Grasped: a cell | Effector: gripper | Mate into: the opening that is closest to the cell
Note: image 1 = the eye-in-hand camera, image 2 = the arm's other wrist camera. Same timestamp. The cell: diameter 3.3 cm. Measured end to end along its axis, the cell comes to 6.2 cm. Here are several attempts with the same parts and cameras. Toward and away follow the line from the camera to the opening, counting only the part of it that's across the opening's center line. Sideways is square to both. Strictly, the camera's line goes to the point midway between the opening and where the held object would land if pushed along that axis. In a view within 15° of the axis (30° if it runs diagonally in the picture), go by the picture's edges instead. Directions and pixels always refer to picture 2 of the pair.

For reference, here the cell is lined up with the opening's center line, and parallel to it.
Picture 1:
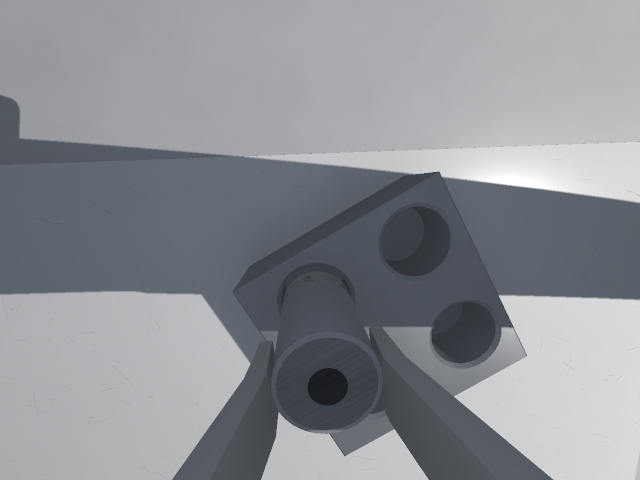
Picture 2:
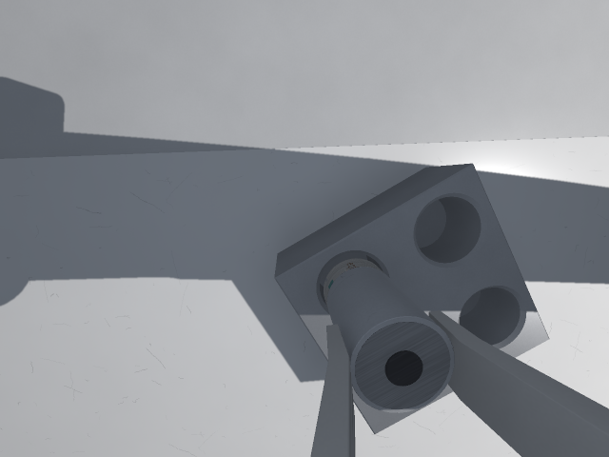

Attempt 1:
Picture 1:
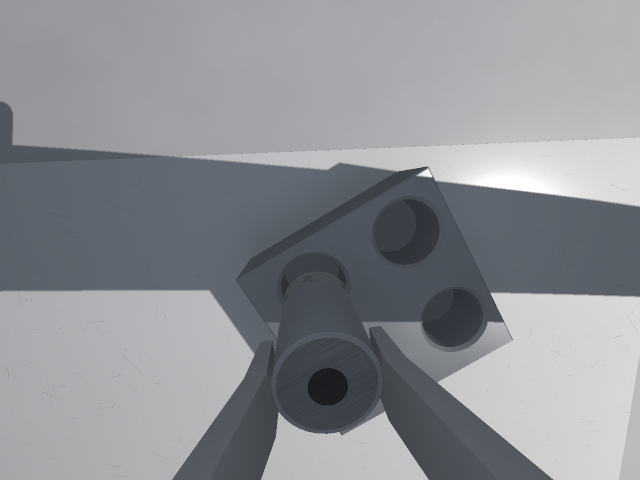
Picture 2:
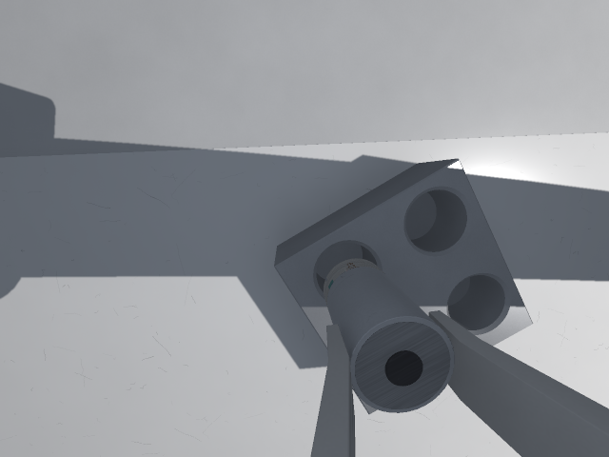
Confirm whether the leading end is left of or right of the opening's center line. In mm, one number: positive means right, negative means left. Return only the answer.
0.6

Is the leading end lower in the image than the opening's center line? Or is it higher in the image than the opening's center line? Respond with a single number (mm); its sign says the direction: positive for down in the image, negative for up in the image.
2.9
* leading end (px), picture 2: [354, 288]
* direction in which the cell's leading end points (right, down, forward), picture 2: [-0.06, -0.18, 0.98]
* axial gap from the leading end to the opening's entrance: 13.6 mm

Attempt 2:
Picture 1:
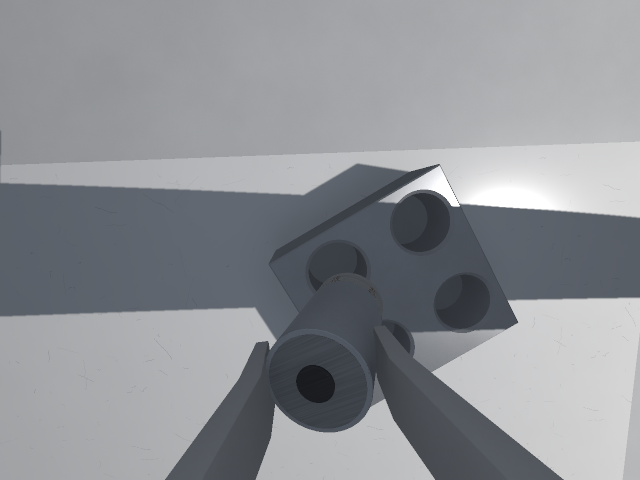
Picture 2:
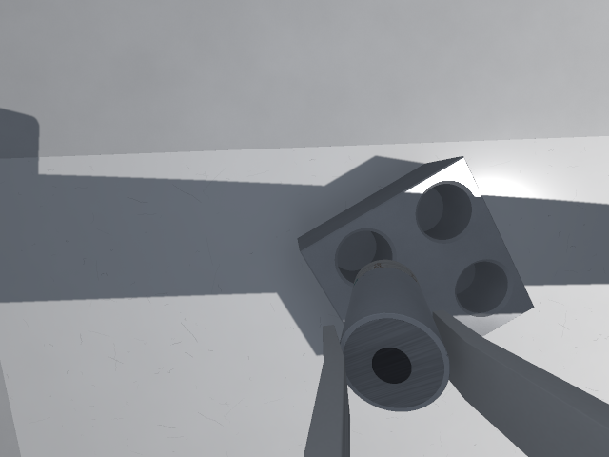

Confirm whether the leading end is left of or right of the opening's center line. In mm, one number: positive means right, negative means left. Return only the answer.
1.3

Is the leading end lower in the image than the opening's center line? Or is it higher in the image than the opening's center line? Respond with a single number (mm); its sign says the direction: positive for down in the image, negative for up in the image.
8.0
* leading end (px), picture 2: [385, 290]
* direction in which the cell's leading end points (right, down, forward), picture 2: [0.25, -0.16, 0.95]
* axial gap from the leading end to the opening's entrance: 33.3 mm

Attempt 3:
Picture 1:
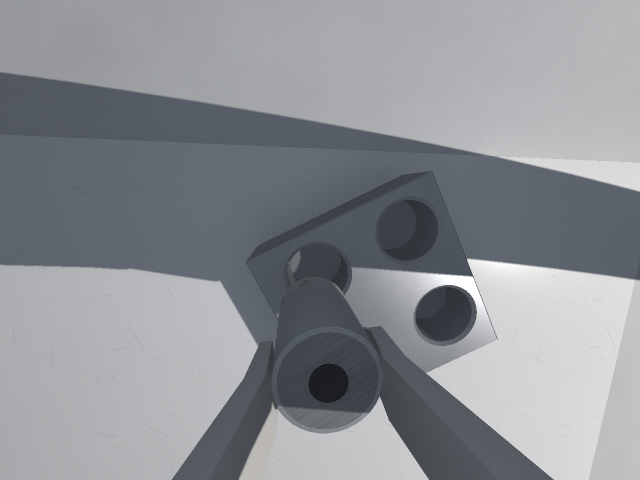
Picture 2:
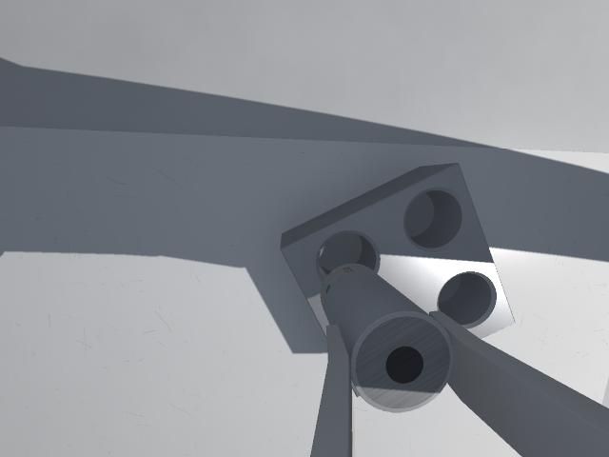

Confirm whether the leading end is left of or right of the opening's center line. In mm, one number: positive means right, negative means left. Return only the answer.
-3.7

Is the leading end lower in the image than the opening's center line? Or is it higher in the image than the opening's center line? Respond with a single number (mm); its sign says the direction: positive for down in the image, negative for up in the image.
9.3
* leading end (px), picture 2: [351, 294]
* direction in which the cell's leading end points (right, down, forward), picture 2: [-0.09, -0.11, 0.99]
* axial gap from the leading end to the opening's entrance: 25.4 mm

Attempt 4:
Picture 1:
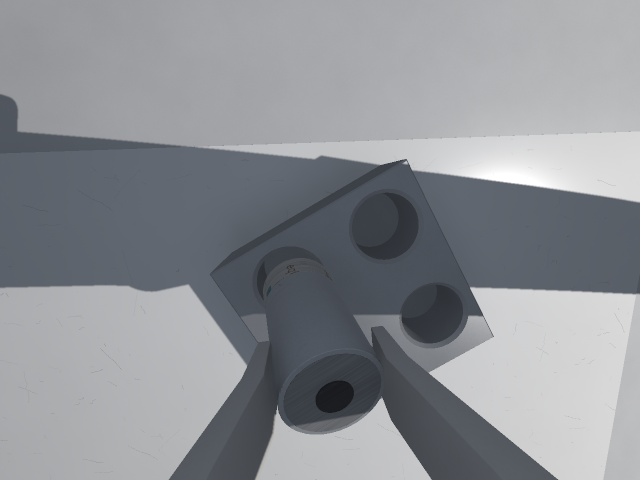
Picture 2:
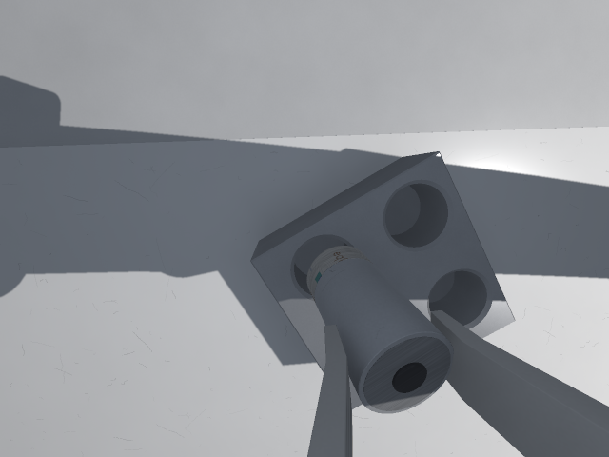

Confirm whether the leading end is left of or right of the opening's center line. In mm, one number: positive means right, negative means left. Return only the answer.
4.5

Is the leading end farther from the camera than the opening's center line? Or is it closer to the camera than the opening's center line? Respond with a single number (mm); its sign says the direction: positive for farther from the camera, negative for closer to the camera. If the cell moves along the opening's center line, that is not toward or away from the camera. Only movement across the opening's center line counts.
-0.1
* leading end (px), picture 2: [338, 274]
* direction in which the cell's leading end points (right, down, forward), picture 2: [-0.24, -0.36, 0.90]
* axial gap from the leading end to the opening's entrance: 14.0 mm

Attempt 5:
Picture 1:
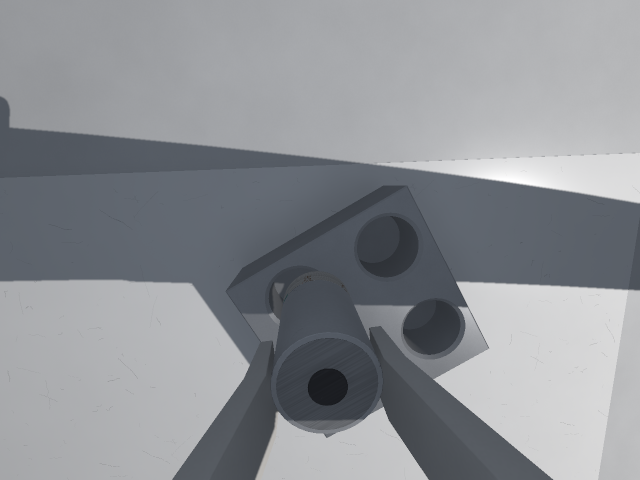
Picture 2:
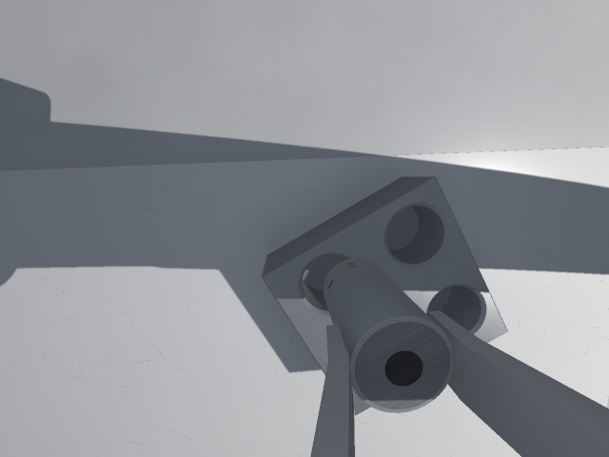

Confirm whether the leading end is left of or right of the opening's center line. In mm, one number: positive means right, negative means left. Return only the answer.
10.6

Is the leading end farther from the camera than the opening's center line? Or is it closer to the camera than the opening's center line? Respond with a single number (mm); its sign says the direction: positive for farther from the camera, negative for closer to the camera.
-2.0
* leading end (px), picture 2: [354, 288]
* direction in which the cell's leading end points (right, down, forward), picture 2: [-0.06, -0.18, 0.98]
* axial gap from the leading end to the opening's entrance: 21.7 mm
